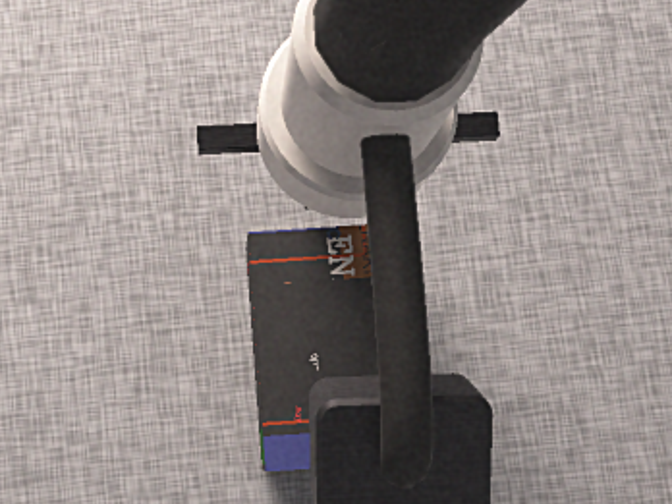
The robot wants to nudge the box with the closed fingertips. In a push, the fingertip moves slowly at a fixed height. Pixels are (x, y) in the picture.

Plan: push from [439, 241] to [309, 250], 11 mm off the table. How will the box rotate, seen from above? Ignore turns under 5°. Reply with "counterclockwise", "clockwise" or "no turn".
counterclockwise
